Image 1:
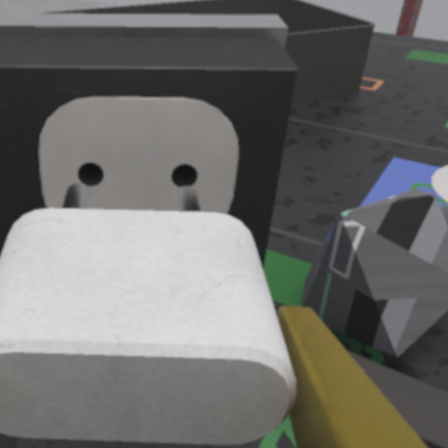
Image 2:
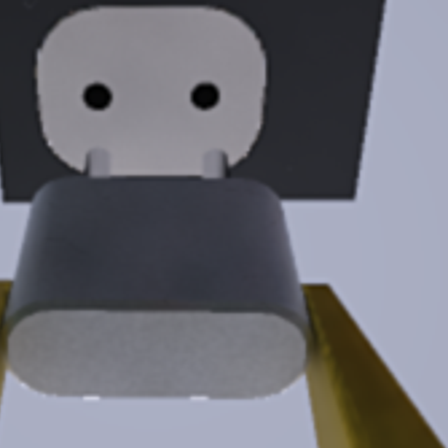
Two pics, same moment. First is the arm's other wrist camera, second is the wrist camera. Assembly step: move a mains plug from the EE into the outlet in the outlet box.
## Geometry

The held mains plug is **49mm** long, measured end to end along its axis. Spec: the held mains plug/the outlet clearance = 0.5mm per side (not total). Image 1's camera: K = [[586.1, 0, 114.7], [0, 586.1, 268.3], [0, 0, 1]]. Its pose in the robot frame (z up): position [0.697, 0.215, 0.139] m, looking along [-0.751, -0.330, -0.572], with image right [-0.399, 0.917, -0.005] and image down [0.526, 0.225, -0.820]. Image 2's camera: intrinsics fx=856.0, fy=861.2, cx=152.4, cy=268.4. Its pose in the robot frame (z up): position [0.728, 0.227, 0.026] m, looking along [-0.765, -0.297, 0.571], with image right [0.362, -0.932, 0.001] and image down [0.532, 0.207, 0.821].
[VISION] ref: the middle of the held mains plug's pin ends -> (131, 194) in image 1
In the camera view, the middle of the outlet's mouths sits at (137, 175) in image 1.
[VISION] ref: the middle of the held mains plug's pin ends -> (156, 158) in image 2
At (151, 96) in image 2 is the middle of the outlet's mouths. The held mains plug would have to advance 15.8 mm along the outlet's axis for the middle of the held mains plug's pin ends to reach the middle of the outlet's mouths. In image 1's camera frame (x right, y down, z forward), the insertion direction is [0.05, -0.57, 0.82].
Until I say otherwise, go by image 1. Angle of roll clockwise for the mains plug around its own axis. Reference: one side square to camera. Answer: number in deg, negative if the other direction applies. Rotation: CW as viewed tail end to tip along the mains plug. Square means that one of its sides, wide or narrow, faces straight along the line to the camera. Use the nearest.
0
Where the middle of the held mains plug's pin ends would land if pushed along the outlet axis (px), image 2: (155, 117)

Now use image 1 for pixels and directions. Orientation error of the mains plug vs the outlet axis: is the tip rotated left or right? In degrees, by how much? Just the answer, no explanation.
1° left

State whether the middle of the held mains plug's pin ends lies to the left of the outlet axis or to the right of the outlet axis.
Left
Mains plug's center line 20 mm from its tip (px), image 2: (156, 224)

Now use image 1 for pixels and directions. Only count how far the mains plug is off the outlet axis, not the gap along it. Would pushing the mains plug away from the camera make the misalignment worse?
No

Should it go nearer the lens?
No
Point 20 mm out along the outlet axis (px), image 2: (152, 148)
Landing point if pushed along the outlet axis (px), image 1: (134, 157)
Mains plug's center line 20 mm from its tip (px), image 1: (130, 256)

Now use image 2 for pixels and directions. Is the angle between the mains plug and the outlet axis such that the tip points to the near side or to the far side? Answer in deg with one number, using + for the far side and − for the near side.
-1
